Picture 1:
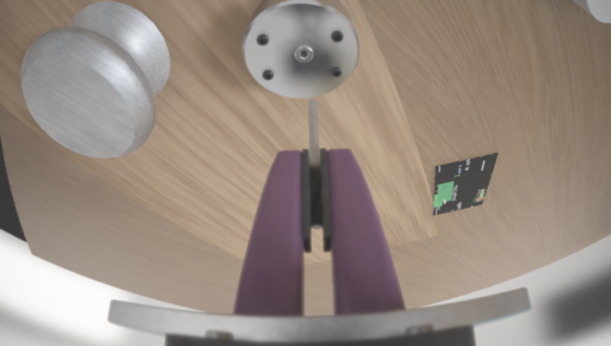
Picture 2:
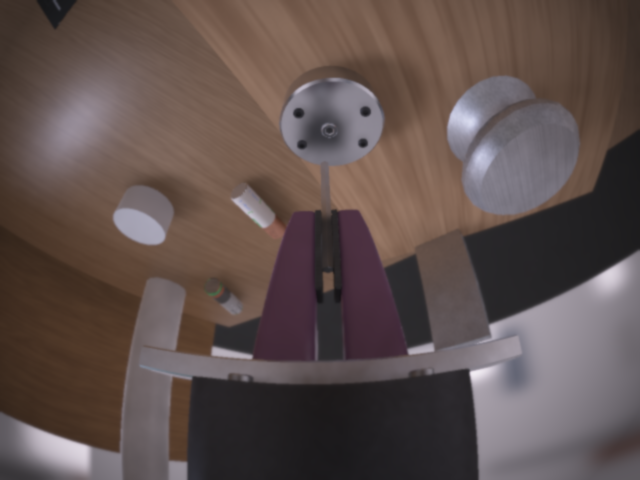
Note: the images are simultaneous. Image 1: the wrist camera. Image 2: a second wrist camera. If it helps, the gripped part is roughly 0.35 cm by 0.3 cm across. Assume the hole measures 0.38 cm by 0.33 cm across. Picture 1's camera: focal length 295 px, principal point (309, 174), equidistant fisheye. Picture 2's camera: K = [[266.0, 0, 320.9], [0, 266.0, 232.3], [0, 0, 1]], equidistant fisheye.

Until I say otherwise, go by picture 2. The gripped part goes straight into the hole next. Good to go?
No. Tilt the gripped part's tail end 3° farther from the camera, pivoting on its tip. Move the gripped part 2.8 mm right and 2.7 mm farther from the camera. Then guide it straight in.
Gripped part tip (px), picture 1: (312, 101)
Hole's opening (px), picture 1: (304, 54)
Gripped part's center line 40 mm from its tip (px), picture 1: (316, 204)
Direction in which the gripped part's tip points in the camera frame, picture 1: [-0.01, -0.84, 0.55]
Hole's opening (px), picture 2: (329, 131)
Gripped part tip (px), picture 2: (324, 164)
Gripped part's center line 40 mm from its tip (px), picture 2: (327, 250)
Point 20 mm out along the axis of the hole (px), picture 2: (331, 156)
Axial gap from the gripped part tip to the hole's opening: 28.1 mm
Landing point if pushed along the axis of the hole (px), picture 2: (323, 126)
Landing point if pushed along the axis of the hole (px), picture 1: (311, 59)

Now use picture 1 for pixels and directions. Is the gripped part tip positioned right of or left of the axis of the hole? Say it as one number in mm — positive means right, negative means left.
3.0
